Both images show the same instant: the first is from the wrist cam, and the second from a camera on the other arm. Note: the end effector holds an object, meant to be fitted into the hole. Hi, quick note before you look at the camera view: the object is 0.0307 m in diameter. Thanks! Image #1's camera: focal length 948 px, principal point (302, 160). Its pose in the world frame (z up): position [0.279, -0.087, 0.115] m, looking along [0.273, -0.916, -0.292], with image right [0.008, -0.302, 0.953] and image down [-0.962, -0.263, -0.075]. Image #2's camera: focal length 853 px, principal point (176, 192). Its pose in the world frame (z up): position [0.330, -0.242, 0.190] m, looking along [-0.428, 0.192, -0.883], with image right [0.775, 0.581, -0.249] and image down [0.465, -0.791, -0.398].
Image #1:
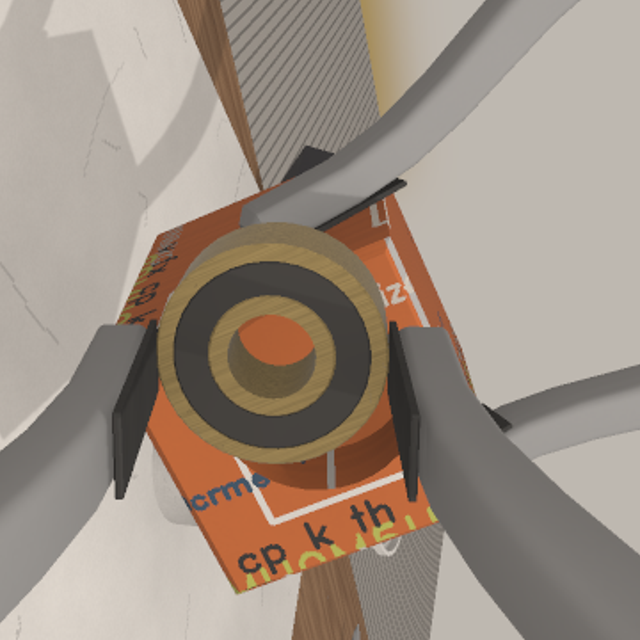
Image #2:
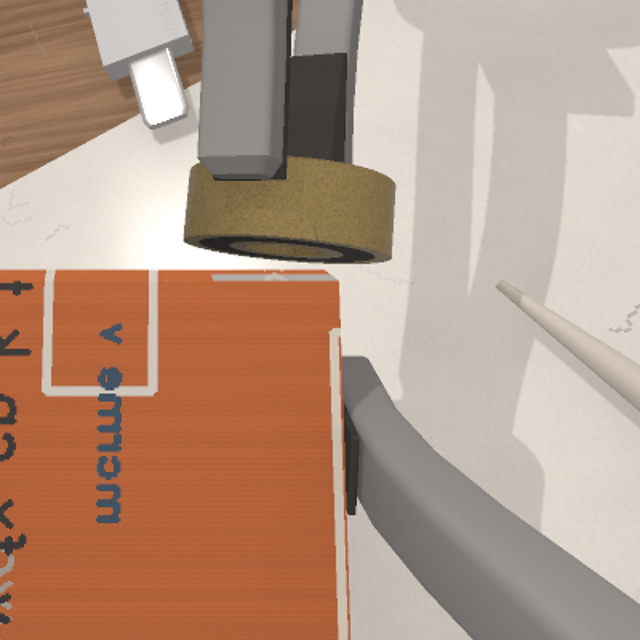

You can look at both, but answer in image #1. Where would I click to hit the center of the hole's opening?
(316, 399)
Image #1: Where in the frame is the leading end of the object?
(278, 326)
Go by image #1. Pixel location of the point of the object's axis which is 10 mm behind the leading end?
(272, 354)
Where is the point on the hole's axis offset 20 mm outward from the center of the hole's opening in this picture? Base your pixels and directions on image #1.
(315, 480)
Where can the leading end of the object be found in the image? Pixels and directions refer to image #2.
(285, 250)
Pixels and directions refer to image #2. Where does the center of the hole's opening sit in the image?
(184, 279)
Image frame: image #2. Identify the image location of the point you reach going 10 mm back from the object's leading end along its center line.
(290, 184)
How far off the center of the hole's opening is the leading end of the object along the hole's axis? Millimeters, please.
4 mm
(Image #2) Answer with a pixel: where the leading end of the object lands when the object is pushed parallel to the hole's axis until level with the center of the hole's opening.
(286, 279)
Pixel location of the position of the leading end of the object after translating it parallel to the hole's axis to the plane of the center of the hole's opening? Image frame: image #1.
(279, 313)
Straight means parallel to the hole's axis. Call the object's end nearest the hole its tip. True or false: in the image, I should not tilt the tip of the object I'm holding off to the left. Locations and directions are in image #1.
False
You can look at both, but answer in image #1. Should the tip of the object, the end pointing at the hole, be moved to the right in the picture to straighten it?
No
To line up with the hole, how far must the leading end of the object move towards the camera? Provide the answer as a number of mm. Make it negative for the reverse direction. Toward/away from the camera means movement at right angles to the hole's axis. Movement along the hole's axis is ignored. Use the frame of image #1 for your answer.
-14
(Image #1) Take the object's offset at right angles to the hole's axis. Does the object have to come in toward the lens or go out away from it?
out
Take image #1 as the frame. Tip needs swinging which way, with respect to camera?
Toward the camera.
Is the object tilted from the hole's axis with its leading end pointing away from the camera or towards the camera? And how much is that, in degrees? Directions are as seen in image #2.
0°
